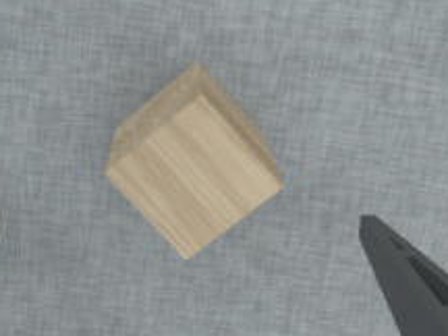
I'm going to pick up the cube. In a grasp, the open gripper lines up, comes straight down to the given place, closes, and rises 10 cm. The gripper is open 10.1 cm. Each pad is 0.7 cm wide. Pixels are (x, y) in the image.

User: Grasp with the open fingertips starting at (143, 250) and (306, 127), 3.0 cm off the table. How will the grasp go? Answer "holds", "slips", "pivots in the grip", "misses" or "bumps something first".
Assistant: holds
